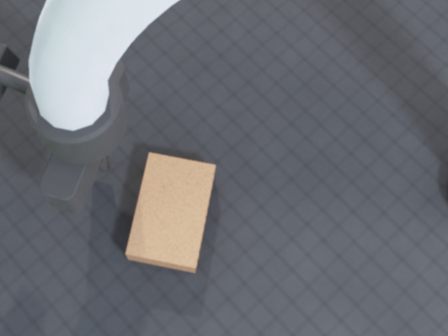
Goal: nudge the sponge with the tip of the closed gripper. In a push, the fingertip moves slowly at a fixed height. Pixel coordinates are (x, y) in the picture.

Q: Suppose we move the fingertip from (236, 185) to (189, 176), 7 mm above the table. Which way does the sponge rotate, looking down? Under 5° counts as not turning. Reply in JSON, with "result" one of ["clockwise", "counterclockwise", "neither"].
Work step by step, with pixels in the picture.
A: In the picture, it goes mostly left.
The center of mass is at (172, 212).
The push's line passes above the center of mass.
Pushing left, above the center of mass, turns it counterclockwise.
Answer: {"result": "counterclockwise"}
